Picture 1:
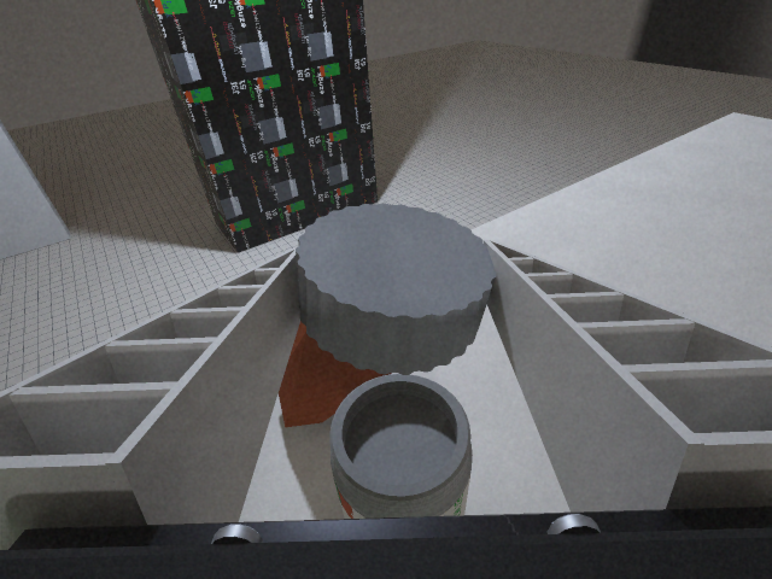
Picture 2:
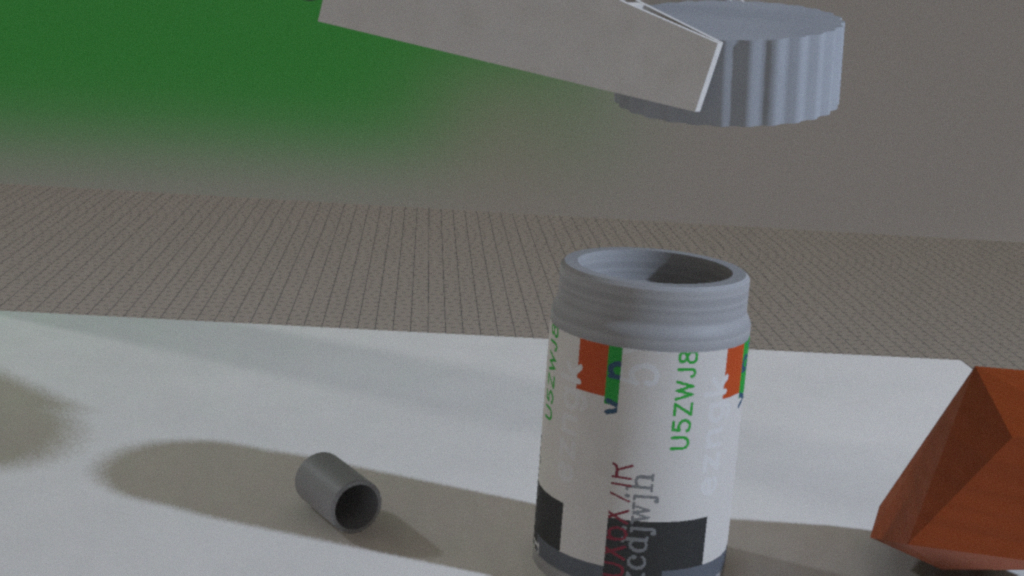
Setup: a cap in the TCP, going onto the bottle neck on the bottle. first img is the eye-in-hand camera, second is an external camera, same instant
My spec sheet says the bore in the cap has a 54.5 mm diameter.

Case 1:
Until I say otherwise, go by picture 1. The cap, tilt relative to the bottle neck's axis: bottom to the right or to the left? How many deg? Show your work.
Bottom at [389, 304]
20 mm back along its center line: [396, 255]
If it were straight, that would be at [386, 255]
The difference has a component of 9.9 px to the right
At about 3.27 px/mm, that's 9.9 / 3.27 = 3.0 mm
Its upper end leans asin(3.0 / 20) = 9° that way, so its bottom points to the left
Final answer: 9° left
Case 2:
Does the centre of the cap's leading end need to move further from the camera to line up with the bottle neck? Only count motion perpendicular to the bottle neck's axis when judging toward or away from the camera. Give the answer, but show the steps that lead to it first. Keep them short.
Picture 1: bottom at [389, 304], bottle neck at [399, 427]
Picture 2: bottom at [725, 99], bottle neck at [655, 265]
Let g be the gap along the axis, d the offset away from picture 1's camera, and s the offset to the right in picture 1
s ≈ -0.7 mm
In picture 1 it looks 39.3 mm out along the axis: 0.54 g + 0.84 d = 39.3
In picture 2 it looks 46.6 mm out along the axis: 0.98 g - 0.08 d - 0.19 s = 46.6
Solving: g = 48.7 mm, d = 15.5 mm
Final answer: No
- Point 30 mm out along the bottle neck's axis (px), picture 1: [396, 376]
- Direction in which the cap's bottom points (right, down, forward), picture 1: [-0.10, 0.78, 0.62]
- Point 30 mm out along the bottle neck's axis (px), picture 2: [664, 160]
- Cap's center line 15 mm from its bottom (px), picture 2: [727, 44]
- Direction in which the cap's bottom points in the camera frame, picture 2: [0.01, 0.94, 0.35]
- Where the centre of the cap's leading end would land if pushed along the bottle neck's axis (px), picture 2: [707, 274]
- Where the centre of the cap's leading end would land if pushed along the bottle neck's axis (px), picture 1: [395, 393]
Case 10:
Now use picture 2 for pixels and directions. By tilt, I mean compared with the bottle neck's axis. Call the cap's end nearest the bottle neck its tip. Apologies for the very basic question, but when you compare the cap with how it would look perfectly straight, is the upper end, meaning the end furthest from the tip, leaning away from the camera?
No
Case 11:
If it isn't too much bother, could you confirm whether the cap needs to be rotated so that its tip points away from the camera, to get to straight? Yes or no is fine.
No
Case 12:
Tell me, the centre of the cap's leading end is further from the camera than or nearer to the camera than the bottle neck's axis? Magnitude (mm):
5.1 mm nearer
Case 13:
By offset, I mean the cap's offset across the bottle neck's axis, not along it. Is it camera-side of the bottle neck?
Yes.
